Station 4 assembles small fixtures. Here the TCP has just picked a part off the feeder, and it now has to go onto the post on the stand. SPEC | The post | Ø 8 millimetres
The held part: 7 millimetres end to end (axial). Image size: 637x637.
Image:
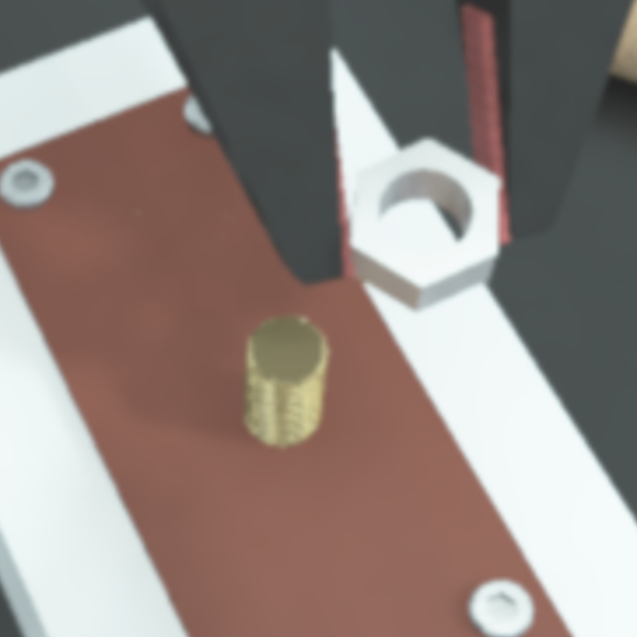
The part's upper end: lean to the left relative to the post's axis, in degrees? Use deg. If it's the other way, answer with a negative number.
0

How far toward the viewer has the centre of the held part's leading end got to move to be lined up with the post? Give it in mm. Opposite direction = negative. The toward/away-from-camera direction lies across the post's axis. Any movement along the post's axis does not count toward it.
8.0

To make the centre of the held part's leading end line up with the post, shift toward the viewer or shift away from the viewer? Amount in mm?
8.0 mm toward

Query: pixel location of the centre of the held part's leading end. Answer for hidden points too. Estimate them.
[419, 242]

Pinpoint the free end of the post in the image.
[287, 349]

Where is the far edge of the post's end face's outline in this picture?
[292, 315]

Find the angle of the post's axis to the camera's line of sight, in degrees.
28

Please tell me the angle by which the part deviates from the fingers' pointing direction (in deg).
45

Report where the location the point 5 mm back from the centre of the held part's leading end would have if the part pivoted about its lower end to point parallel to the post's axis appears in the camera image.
[424, 213]

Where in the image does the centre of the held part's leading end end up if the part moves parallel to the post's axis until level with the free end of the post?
[409, 294]
